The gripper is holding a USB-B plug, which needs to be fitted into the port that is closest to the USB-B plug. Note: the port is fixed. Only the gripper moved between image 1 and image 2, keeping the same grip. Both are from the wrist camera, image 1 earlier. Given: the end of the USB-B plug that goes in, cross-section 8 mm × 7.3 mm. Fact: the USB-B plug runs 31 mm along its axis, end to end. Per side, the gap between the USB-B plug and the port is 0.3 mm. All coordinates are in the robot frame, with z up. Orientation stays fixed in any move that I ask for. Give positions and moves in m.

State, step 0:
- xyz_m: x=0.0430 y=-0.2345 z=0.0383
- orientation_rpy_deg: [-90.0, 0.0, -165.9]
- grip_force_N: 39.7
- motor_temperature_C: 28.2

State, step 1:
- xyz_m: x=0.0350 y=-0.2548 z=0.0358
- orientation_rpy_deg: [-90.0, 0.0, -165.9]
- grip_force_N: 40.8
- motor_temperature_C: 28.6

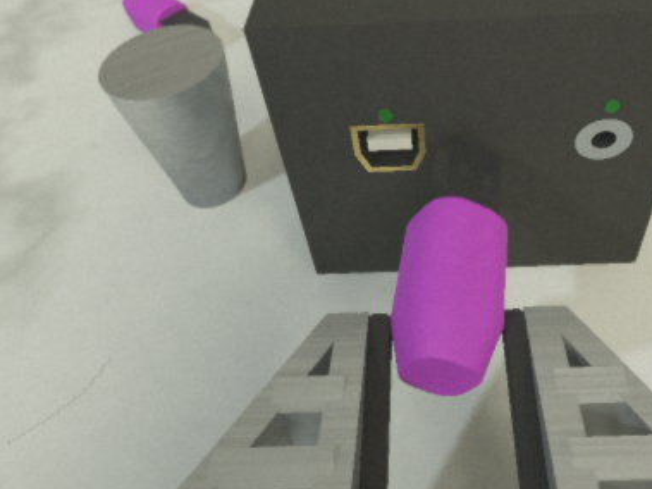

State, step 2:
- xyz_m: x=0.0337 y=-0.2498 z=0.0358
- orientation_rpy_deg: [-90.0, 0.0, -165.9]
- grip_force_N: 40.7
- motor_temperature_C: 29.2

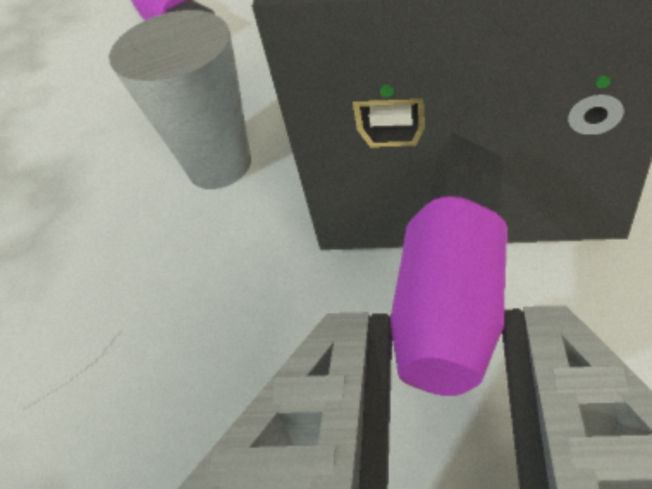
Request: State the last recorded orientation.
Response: [-90.0, 0.0, -165.9]
